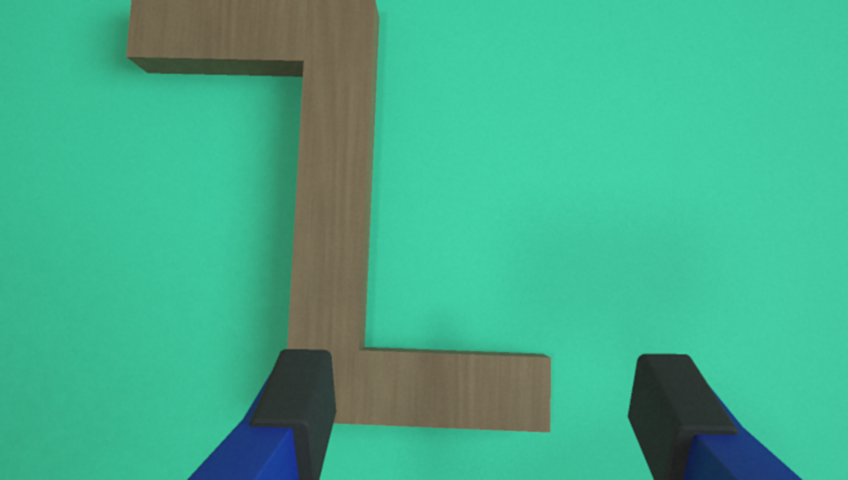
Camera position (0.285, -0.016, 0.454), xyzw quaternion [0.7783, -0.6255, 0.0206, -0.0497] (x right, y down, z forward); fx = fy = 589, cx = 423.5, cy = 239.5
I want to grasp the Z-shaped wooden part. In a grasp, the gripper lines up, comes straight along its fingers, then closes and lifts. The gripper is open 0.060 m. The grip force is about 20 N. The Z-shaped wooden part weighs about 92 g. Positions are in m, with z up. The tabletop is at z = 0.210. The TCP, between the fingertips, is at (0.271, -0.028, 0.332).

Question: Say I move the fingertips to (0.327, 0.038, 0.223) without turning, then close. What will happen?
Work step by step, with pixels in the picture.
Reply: Open fingertips: (258, 170) and (407, 170)
Their height above the table: 0.013 m
Way in: clear.
The fingers overlap it by 0.009 m from their tips.
Width at the pads: 0.027 m
Once gripped, the pads press on it head-on.
Weight: about 92 g
Center of mass: (334, 205)
The pads can hold that.
Answer: It's held firmly, and lifts cleanly.

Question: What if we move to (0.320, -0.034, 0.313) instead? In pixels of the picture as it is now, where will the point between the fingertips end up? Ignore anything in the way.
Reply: (544, 178)

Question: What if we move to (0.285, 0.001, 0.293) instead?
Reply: (379, 287)

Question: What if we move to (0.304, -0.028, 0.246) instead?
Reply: (484, 257)

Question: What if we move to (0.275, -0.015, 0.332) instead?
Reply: (424, 350)

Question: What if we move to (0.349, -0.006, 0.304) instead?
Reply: (456, 56)

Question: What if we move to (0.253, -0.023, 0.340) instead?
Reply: (442, 478)

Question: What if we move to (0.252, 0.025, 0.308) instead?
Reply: (250, 398)

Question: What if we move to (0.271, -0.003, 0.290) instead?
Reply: (382, 342)
